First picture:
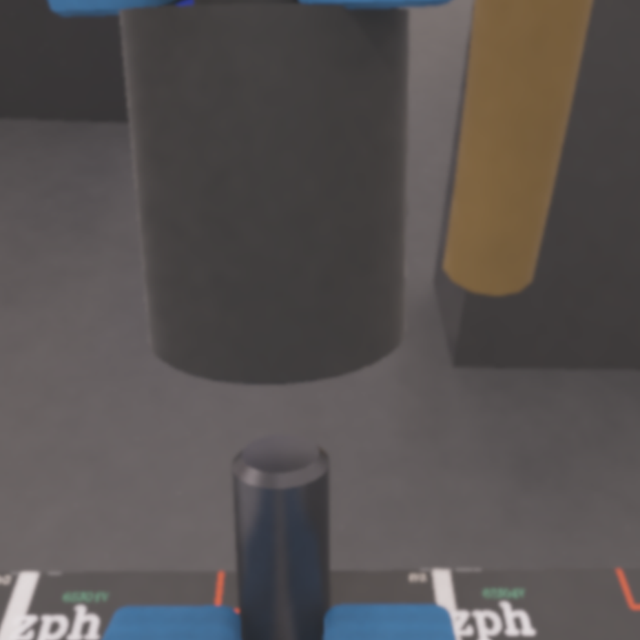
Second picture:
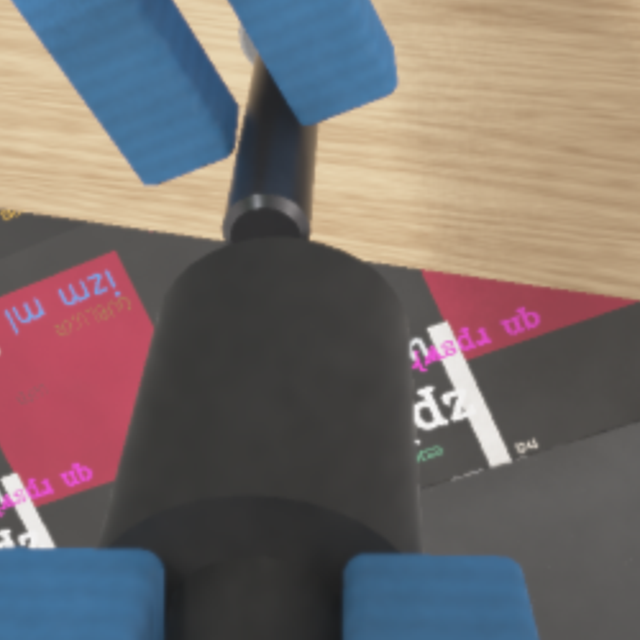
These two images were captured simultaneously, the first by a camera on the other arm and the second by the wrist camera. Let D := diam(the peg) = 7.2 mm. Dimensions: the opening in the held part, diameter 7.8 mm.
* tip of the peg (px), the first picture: [280, 452]
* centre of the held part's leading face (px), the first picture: [279, 332]
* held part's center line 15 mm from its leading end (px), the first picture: [272, 133]
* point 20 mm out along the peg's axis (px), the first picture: [273, 183]
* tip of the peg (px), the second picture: [265, 236]
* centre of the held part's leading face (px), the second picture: [283, 338]
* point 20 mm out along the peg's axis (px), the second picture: [240, 424]
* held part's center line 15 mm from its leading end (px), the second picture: [267, 498]
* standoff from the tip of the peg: 8.0 mm
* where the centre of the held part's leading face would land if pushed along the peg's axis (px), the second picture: [289, 271]
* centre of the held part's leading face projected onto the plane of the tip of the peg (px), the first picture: [281, 427]
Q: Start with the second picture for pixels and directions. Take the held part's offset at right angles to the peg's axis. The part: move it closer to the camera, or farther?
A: Closer
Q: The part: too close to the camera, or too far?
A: Too far
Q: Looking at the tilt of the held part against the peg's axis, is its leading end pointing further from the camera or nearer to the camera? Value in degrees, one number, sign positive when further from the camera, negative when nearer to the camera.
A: 1
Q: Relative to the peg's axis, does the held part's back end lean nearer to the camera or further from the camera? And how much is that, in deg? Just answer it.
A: nearer, 1°
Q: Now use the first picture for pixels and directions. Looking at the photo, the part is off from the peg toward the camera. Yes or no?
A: No
